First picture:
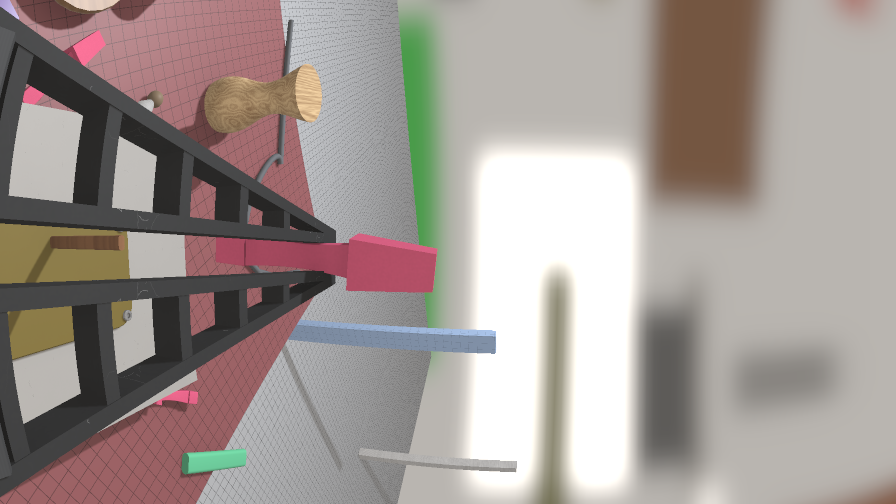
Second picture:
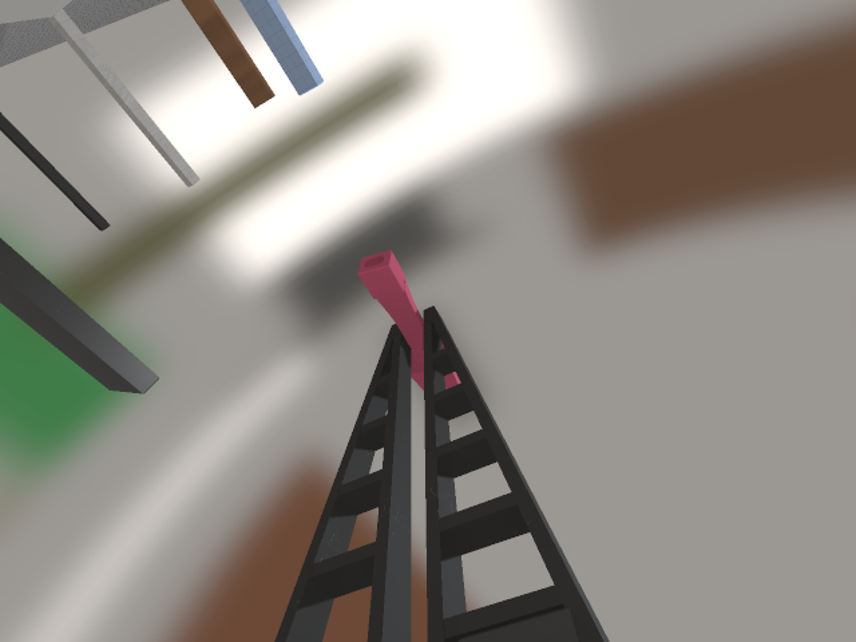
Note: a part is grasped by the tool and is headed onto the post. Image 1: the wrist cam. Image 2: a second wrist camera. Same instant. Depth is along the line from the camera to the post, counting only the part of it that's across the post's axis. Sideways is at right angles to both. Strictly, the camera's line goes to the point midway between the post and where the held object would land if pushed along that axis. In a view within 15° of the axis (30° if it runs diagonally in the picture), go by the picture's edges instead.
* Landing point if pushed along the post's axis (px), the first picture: [128, 243]
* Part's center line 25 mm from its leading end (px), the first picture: [292, 253]
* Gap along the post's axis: 47.6 mm
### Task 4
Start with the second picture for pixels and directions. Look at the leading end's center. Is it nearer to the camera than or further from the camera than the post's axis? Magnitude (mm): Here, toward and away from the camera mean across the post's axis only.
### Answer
3.4 mm further
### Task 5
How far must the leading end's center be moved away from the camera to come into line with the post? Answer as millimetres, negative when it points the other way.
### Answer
-3.4
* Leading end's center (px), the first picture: [221, 245]
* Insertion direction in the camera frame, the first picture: [-0.99, -0.02, 0.14]
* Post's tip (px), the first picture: [121, 242]
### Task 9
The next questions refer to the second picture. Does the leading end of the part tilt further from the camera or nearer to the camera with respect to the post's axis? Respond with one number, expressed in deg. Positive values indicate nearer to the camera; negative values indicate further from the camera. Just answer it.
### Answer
10
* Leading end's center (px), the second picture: [374, 261]
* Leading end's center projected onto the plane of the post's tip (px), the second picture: [267, 99]
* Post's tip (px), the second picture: [265, 102]
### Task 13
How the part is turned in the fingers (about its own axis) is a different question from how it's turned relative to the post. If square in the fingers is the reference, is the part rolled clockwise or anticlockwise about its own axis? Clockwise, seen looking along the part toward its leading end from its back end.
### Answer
Anticlockwise
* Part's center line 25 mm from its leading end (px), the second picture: [408, 320]
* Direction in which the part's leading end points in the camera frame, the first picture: [-0.99, -0.11, -0.01]
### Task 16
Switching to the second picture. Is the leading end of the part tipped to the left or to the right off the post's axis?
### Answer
Right
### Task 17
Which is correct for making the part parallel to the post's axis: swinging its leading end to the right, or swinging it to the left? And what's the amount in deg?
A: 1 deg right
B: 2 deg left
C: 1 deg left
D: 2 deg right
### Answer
B
